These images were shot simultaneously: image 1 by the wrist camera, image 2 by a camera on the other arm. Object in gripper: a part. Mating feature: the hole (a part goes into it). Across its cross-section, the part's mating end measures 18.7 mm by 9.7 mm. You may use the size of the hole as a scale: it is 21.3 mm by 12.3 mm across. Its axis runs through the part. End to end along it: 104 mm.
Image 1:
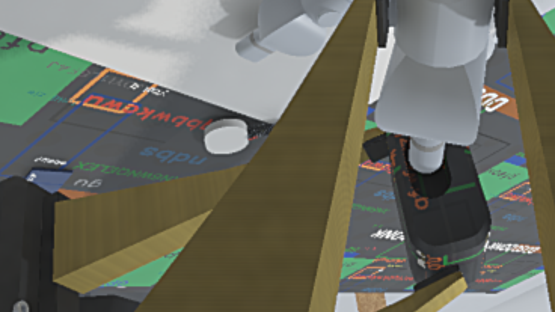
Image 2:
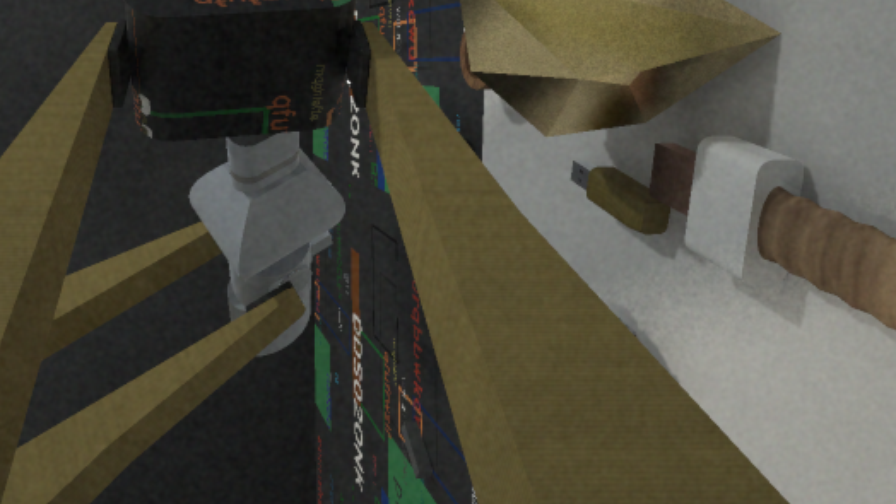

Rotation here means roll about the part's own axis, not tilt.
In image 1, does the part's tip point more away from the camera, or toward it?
Away
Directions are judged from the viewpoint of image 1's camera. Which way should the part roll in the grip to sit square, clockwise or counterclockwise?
Counterclockwise
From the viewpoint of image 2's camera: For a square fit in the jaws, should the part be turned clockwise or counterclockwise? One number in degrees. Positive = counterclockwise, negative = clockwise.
-9
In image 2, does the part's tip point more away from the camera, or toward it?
Toward
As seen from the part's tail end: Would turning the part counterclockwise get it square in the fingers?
Yes
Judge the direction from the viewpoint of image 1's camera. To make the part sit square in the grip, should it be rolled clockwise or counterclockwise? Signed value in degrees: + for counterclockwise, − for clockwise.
+9
